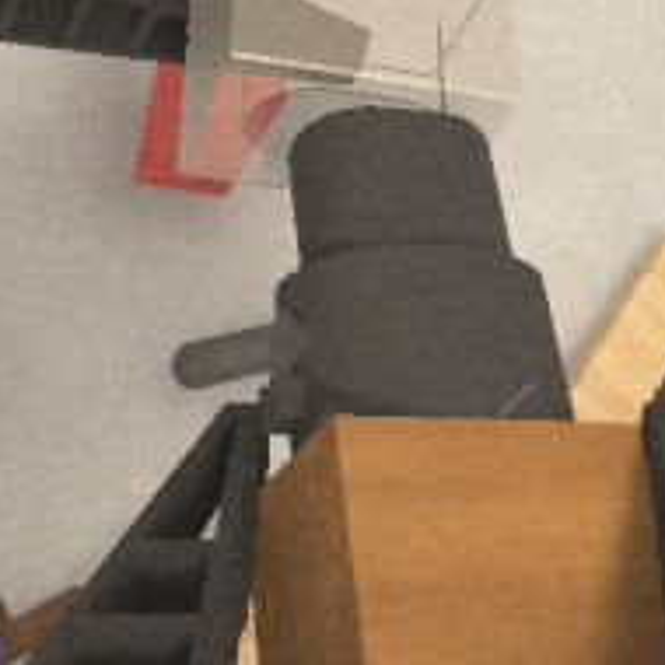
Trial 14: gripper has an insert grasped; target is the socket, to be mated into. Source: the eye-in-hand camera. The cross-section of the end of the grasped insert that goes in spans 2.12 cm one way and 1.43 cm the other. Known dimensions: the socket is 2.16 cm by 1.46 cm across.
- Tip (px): (387, 145)
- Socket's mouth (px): (345, 139)
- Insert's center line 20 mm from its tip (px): (419, 336)
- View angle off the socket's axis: 58 degrees
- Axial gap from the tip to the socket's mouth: 2.8 mm
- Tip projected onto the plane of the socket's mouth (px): (386, 121)
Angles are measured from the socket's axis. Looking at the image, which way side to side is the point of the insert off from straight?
Left
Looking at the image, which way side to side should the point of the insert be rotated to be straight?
Right
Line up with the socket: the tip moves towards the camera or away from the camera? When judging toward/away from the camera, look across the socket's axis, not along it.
Away
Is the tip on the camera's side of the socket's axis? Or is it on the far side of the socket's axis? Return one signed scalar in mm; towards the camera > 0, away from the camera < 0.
3.2
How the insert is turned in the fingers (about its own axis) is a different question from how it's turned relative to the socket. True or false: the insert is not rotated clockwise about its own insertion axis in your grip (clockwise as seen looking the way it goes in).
False
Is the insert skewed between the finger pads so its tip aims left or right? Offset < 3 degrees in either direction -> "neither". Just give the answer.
Left
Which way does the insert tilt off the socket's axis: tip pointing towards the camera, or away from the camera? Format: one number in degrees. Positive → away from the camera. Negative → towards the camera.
-2
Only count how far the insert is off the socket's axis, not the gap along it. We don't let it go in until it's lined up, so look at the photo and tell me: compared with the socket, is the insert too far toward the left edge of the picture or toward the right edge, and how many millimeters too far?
Toward the right edge, 4.3 mm
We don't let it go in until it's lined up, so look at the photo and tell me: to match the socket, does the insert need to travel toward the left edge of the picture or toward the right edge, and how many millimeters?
Toward the left edge, 4.3 mm
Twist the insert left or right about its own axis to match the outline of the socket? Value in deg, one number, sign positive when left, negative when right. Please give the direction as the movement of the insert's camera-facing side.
8
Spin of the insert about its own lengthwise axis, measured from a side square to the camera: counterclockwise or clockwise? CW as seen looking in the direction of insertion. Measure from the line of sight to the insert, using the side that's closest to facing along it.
Clockwise
